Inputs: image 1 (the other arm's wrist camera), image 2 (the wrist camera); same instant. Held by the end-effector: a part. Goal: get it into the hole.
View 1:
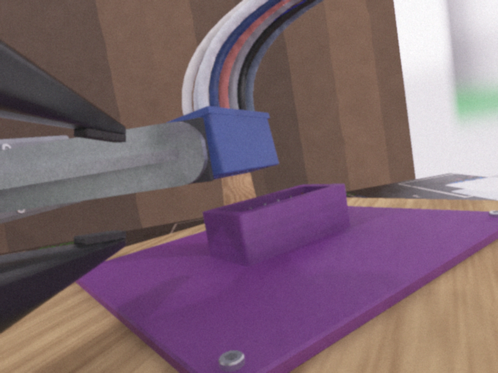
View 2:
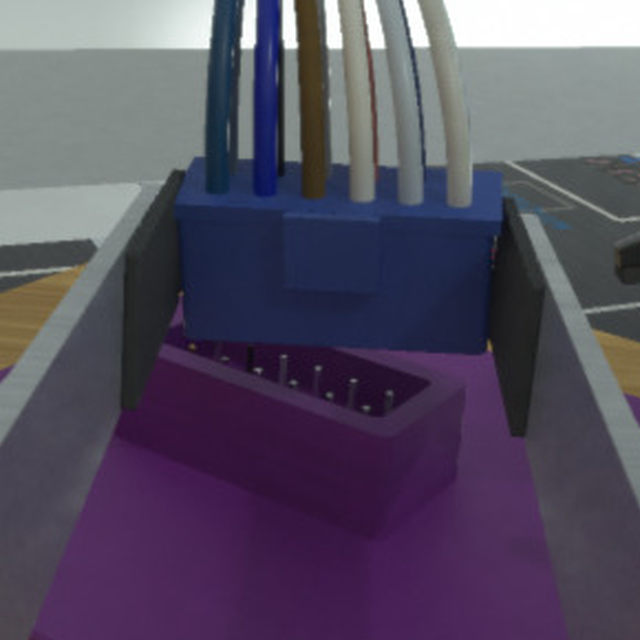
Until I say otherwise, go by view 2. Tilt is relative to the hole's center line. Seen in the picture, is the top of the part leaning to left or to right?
left
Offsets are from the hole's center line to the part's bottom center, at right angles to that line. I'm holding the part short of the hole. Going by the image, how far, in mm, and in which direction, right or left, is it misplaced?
6.6 mm, right
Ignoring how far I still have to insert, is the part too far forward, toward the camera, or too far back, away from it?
It's too far forward.
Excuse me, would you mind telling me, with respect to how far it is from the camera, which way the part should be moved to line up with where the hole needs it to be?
Farther from the camera
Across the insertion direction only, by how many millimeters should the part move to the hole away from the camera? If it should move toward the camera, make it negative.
+9.5 mm
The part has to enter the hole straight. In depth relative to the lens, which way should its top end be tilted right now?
Away from the lens
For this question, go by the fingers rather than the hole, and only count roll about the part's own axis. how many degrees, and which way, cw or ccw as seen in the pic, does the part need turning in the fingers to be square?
5° ccw
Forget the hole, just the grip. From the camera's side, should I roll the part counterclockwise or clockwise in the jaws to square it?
counterclockwise
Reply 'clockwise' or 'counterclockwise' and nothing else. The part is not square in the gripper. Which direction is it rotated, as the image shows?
clockwise
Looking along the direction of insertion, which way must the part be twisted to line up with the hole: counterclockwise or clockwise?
clockwise
